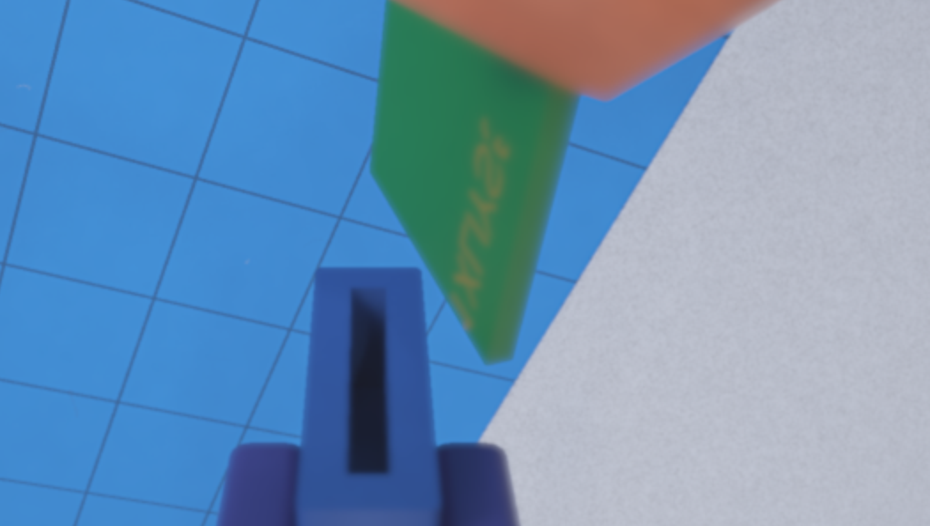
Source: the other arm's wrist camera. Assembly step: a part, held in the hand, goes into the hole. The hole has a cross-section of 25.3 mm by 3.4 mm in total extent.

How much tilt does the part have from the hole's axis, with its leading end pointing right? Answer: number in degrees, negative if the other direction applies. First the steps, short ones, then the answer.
Leading end at (433, 257)
10 mm back along its center line: (449, 155)
If it were straight, that would be at (438, 145)
The difference has a component of 11.0 px right
At about 13.51 px/mm, that's 11.0 / 13.51 = 0.8 mm
Its tail end leans asin(0.8 / 10) = 5° that way, so its leading end points left
Final answer: -5
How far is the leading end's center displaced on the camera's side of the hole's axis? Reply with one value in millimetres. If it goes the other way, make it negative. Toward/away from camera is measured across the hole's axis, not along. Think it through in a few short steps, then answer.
Leading end at (433, 257), hole at (368, 369)
Gap along the axis ≈ 11.8 mm
Pushed straight in, it lands at (428, 371)
Its miss has a component of 0.7 px closer to the camera
Scale that way ≈ 7.3 px/mm
Offset = 0.7 / 7.3 = 0.1 mm
Final answer: 0.1
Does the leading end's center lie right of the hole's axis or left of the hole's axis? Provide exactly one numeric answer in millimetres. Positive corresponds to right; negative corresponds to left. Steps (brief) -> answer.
Leading end at (433, 257), hole at (368, 369)
Gap along the axis ≈ 11.8 mm
Pushed straight in, it lands at (428, 371)
Its miss has a component of 60.1 px right
Scale that way ≈ 11.47 px/mm
Offset = 60.1 / 11.47 = 5.2 mm
Final answer: 5.2
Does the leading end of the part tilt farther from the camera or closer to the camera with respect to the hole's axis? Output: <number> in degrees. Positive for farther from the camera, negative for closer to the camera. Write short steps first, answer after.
Leading end at (433, 257)
10 mm back along its center line: (449, 155)
If it were straight, that would be at (438, 145)
The difference has a component of 8.7 px closer to the camera
At about 6.06 px/mm, that's 8.7 / 6.06 = 1.4 mm
Its tail end leans asin(1.4 / 10) = 8° that way, so its leading end points farther from the camera
Final answer: 8
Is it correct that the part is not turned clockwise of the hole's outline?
Yes
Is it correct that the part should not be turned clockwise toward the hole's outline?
No
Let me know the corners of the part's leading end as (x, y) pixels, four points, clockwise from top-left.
(369, 173), (391, 170), (511, 361), (485, 367)
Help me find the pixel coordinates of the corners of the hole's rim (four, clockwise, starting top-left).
(351, 287), (385, 287), (390, 474), (346, 474)
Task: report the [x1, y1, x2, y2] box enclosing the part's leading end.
[369, 170, 511, 367]
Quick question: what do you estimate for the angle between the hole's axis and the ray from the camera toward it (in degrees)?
51°
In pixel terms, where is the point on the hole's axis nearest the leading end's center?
(368, 255)
